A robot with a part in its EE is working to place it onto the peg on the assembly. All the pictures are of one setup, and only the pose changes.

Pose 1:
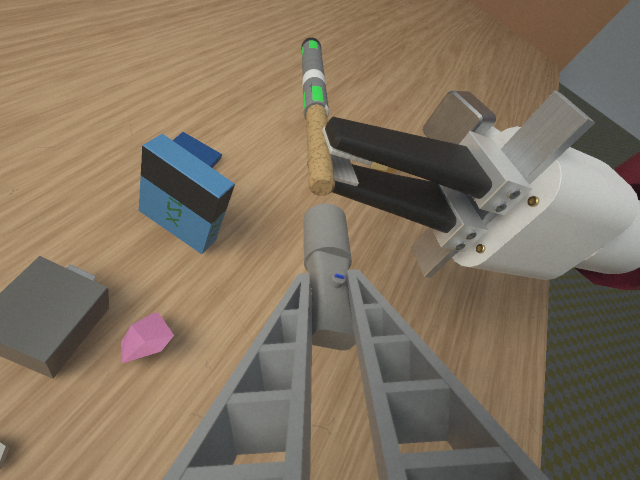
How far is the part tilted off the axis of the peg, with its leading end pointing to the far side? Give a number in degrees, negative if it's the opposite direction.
0
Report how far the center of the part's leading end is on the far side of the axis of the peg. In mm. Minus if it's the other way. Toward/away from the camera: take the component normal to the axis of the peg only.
0
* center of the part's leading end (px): (324,219)
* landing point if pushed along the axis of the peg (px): (322,187)

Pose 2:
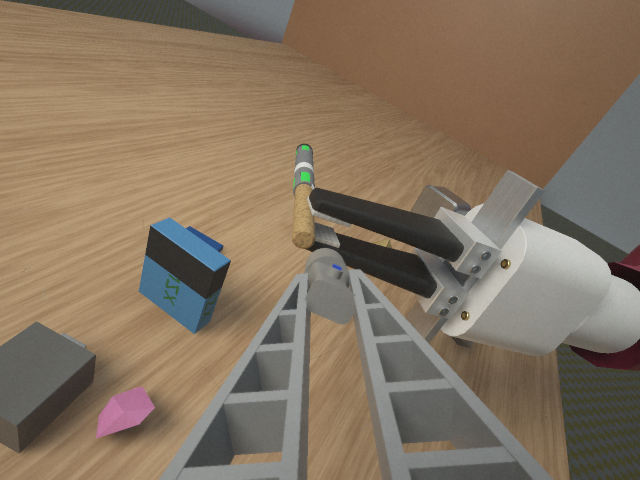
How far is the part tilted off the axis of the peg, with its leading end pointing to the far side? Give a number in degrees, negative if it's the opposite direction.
21
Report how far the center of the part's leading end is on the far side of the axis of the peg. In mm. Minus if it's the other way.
0
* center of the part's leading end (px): (325,267)
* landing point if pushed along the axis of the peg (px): (322,239)

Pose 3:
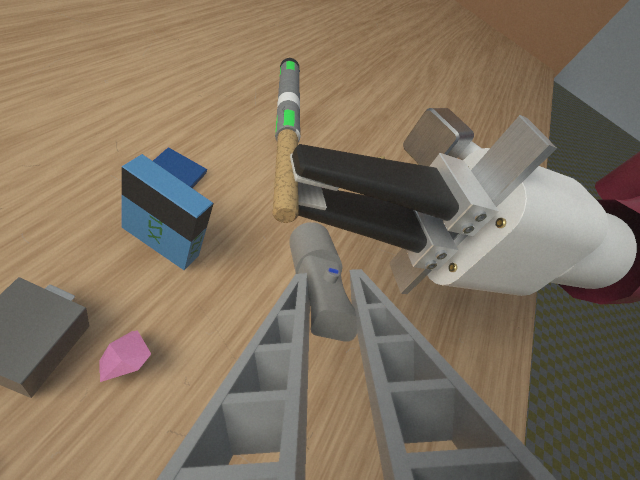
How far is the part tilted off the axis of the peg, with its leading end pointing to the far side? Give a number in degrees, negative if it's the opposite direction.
18
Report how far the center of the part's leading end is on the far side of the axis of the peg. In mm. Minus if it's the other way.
-1
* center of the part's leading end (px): (309,240)
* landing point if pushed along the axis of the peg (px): (308,213)

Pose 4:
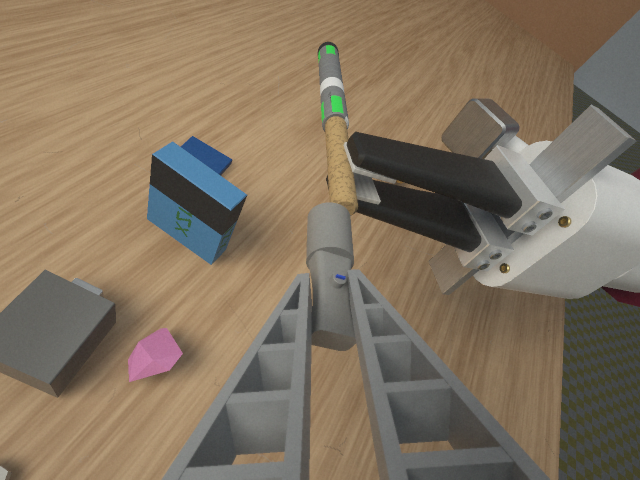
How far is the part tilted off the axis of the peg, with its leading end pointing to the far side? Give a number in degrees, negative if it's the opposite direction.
-1
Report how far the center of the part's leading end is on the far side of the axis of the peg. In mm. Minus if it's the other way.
-1
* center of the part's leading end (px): (328,217)
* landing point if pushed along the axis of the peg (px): (328,208)

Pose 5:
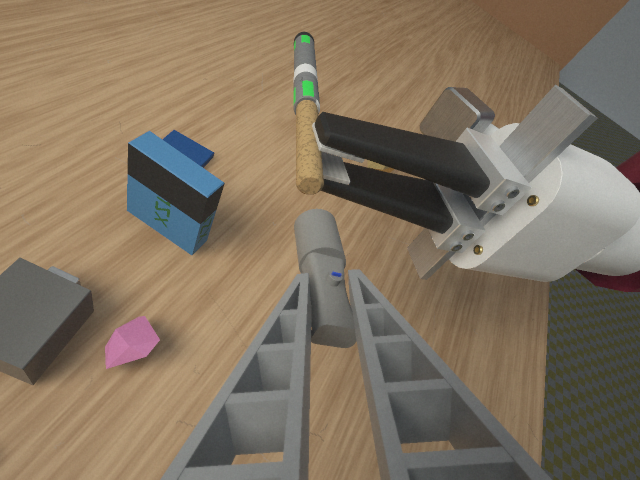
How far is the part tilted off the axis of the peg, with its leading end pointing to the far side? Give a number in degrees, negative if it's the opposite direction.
5
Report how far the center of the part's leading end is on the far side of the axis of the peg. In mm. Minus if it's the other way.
7
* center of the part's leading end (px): (315,225)
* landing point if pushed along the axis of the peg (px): (313,201)

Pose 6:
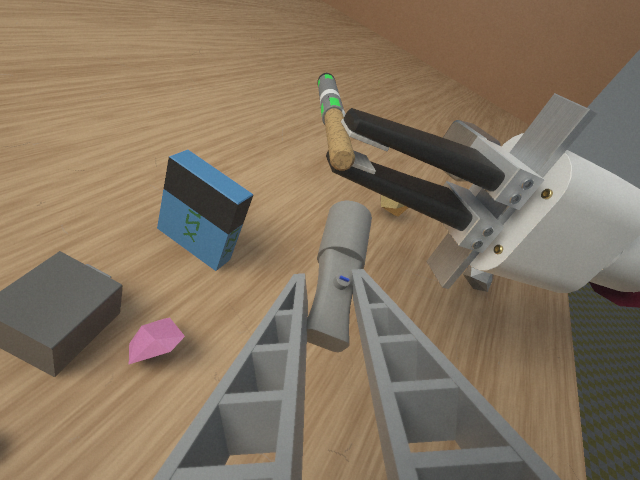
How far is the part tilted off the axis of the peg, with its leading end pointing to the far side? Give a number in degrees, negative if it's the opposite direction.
-13
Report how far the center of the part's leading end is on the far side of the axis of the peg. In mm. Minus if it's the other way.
7
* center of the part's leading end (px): (350,215)
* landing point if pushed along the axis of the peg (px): (343,178)

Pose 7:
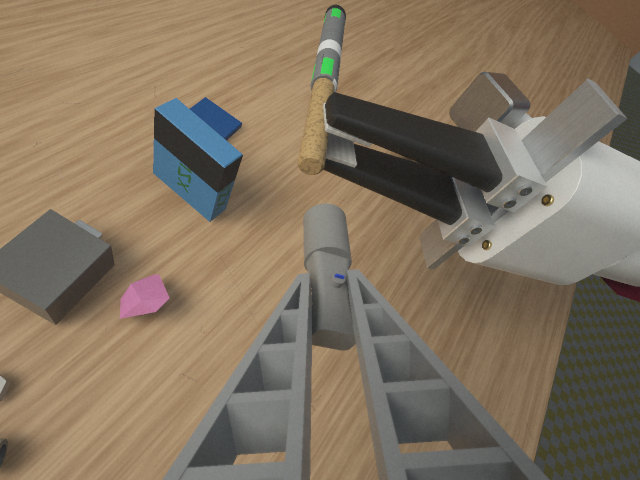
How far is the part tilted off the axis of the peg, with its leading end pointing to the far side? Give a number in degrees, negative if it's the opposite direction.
5
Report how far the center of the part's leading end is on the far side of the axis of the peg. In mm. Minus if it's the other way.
6
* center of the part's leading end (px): (324,219)
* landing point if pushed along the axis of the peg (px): (328,182)

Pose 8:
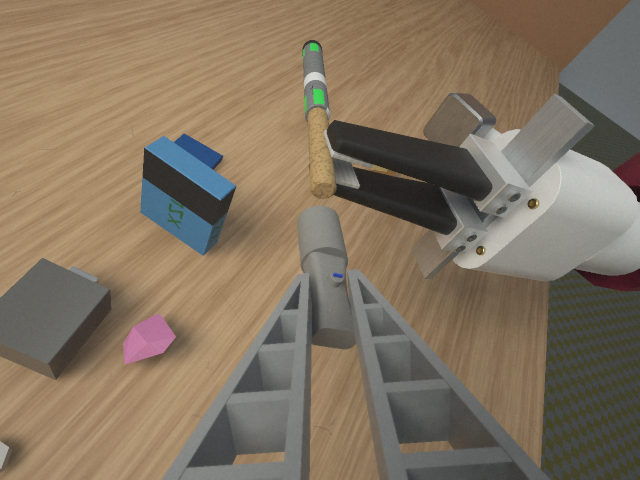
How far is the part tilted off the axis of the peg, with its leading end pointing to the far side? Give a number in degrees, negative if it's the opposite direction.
2
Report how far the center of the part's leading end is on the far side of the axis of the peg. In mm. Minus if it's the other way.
-1
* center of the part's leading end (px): (318,221)
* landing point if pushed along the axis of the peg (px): (316,189)
